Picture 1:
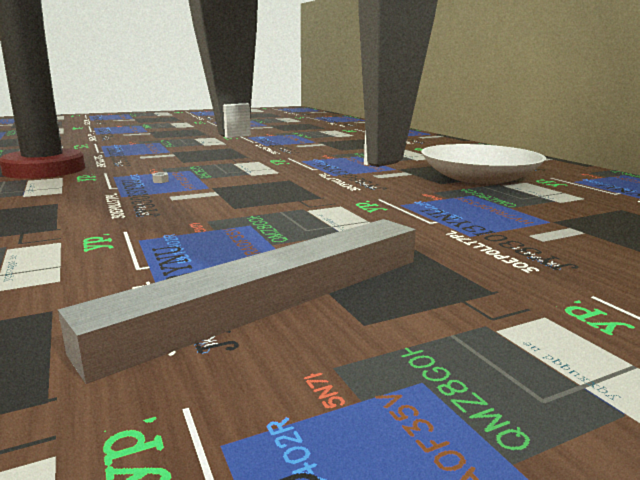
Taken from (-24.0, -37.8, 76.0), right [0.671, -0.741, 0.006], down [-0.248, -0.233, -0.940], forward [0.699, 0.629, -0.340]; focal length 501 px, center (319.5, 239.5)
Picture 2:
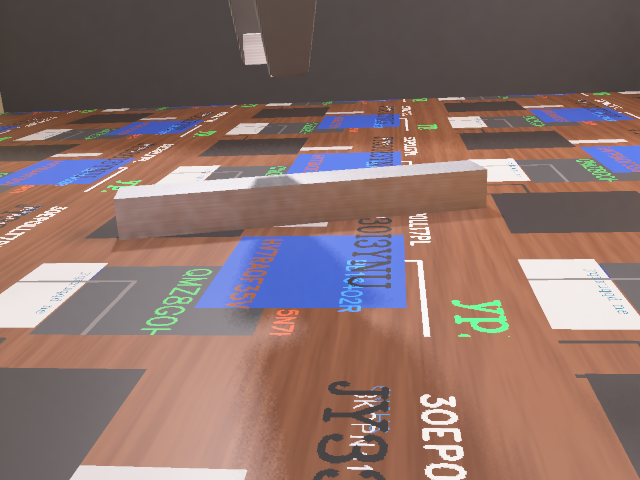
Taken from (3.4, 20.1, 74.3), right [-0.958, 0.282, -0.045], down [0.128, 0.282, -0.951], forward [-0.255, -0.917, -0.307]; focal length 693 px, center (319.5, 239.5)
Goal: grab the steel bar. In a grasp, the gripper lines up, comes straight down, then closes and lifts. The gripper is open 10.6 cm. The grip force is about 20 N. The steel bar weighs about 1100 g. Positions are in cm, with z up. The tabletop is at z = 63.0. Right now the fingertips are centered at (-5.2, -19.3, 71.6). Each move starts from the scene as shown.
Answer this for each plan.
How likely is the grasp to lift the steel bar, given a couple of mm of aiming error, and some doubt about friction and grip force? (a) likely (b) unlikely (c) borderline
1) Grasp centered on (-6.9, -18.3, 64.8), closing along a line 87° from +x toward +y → c
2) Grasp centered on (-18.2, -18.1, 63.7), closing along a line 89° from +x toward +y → b
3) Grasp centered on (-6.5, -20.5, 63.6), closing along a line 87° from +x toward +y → a
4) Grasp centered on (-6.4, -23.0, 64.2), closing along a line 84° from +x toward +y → b
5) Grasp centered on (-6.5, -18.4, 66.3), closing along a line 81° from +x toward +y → b
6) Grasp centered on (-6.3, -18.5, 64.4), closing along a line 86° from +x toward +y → a
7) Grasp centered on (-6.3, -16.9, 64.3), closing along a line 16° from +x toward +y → b
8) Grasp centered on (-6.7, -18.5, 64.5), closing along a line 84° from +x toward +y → a
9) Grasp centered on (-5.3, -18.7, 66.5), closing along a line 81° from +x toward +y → b
